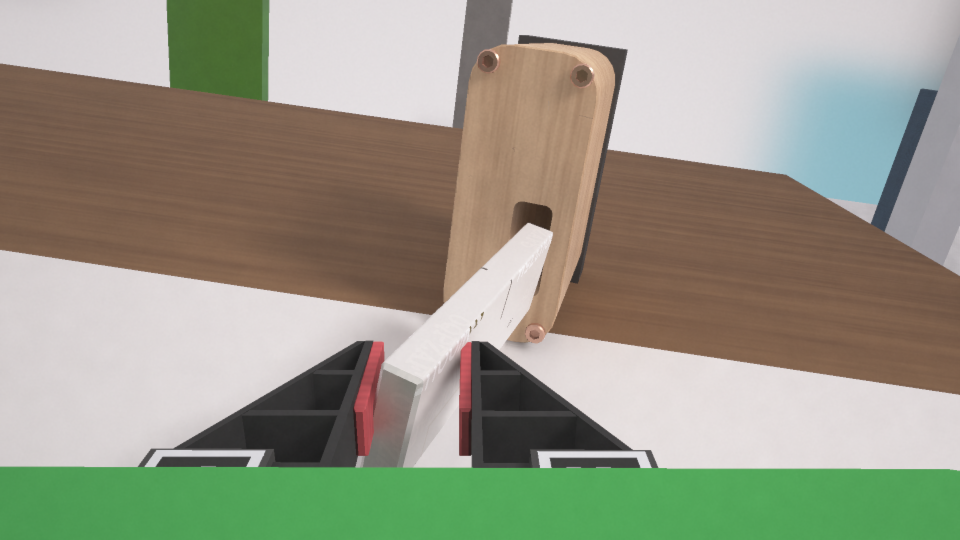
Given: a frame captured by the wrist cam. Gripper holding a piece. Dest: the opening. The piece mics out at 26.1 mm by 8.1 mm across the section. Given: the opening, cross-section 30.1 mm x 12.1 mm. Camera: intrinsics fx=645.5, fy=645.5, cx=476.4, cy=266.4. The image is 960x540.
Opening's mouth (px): (526, 250)
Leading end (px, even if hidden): (528, 266)
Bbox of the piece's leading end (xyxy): [507, 224, 551, 306]
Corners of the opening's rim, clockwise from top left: (514, 199), (554, 207), (537, 298), (500, 289)
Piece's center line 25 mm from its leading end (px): (499, 300)
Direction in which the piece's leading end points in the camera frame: [0.37, -0.35, 0.86]
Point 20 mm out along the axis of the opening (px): (512, 271)
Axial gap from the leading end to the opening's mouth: 14.9 mm

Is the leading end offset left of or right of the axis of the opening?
Right

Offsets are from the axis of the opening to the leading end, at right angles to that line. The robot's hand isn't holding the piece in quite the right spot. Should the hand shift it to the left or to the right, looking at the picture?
It should shift it to the left.

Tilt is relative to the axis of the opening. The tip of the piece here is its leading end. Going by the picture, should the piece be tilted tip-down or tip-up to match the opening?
tip-down

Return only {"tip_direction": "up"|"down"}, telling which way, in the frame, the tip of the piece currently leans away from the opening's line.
{"tip_direction": "up"}

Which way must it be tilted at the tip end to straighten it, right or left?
left

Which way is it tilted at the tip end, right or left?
right

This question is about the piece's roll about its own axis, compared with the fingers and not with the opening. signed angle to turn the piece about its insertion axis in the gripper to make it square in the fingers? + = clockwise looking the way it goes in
-14°

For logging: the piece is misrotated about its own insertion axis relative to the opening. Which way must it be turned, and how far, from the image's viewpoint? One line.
counterclockwise 8 degrees

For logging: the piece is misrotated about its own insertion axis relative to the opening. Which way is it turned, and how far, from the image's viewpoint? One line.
clockwise 8 degrees
